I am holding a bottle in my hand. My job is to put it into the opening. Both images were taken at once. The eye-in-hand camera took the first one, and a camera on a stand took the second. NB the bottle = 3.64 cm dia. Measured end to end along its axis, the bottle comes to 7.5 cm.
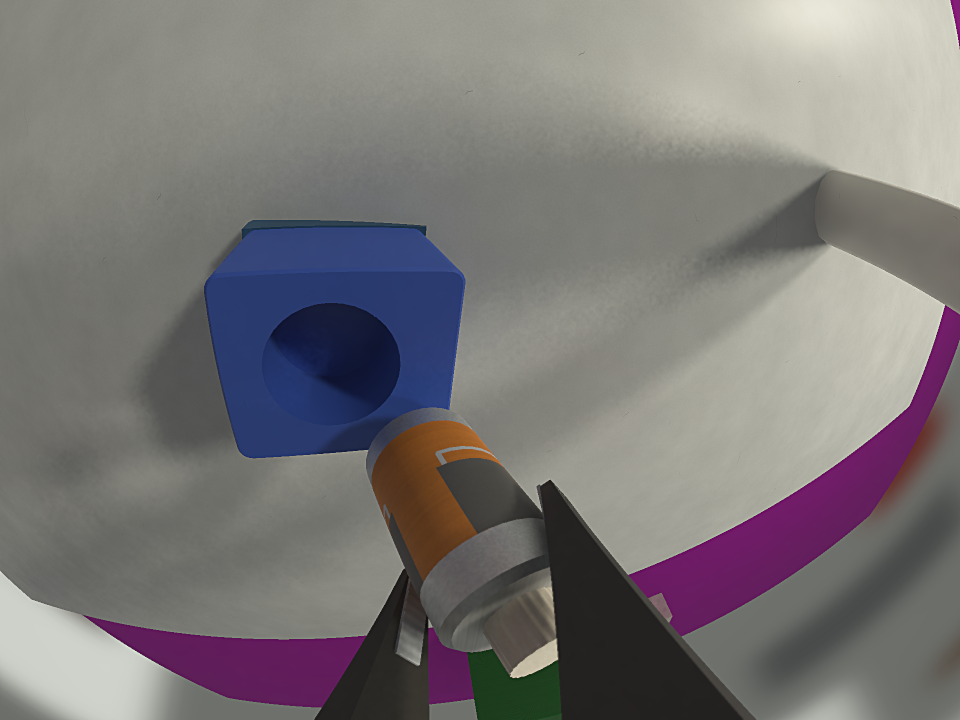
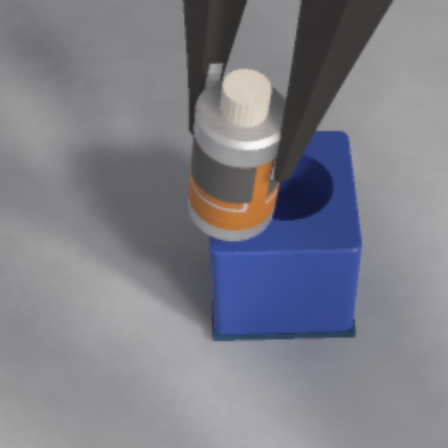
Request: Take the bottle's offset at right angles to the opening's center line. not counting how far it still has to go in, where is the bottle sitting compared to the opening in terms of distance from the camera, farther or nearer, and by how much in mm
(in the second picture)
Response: nearer, 26.7 mm
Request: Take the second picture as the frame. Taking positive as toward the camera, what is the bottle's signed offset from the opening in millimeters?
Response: +26.7 mm
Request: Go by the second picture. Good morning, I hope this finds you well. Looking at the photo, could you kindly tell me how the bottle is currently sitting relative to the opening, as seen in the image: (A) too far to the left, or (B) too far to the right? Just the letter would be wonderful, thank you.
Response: A
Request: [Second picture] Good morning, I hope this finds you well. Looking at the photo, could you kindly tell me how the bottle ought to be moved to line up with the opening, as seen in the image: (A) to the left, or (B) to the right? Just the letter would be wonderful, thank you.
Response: B
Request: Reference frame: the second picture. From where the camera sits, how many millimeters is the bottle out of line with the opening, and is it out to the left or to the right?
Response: 24.3 mm, to the left
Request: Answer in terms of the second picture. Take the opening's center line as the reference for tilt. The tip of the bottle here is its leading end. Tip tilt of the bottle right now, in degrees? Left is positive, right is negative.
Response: +6°
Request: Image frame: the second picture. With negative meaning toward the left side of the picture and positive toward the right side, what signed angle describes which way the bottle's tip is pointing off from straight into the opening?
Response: -6°
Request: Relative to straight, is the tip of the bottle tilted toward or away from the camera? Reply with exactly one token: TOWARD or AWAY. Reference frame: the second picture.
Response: AWAY
